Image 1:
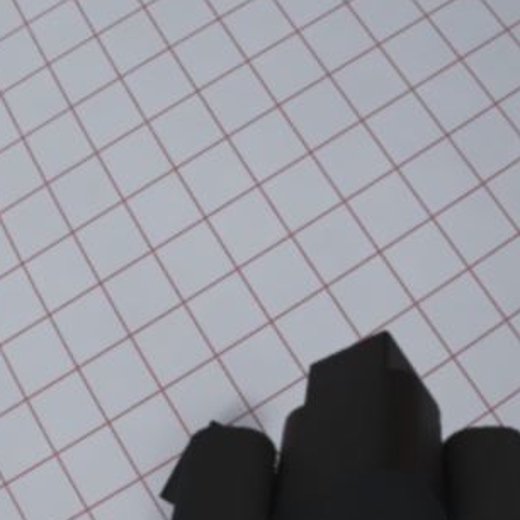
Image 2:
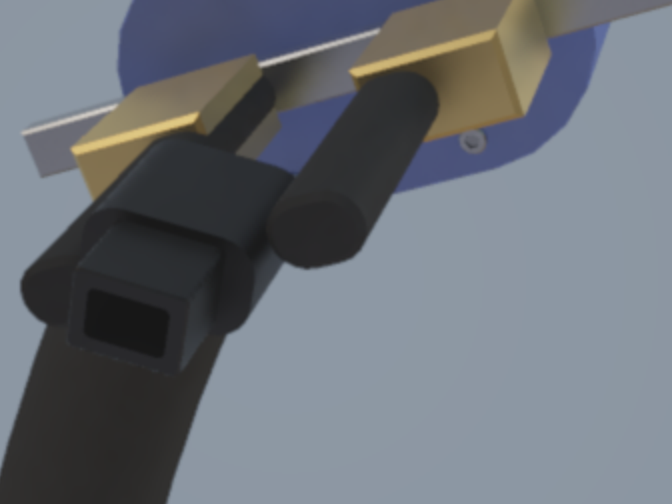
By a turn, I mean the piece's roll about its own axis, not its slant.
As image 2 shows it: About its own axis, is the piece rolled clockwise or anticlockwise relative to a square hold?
Clockwise
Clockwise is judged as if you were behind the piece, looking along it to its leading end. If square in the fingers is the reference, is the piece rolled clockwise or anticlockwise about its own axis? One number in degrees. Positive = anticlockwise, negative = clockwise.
30
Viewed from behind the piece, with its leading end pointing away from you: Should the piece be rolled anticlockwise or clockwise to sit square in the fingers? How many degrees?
Clockwise, 30°
